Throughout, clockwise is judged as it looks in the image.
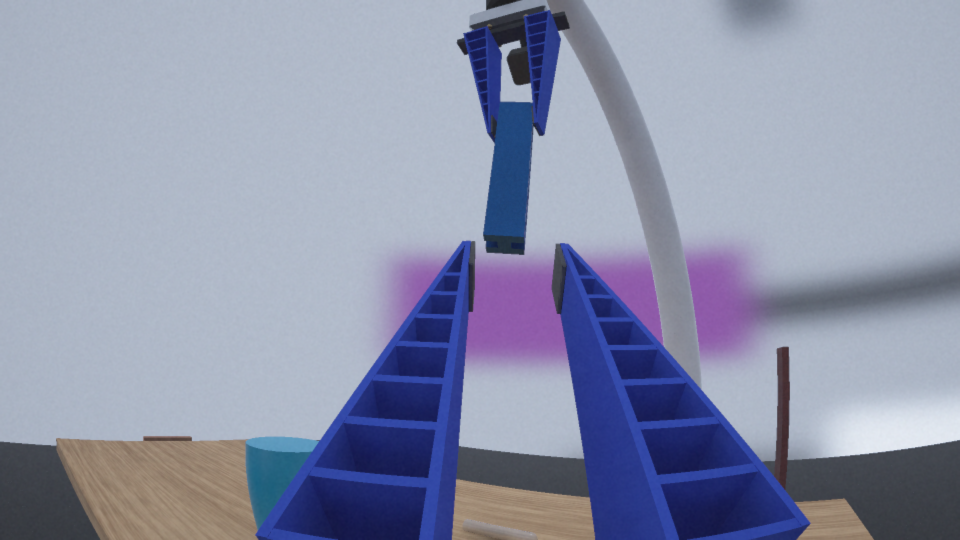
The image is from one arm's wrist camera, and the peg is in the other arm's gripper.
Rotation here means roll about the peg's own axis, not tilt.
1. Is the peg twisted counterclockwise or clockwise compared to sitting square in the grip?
clockwise

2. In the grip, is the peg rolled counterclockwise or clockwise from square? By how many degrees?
17 deg clockwise
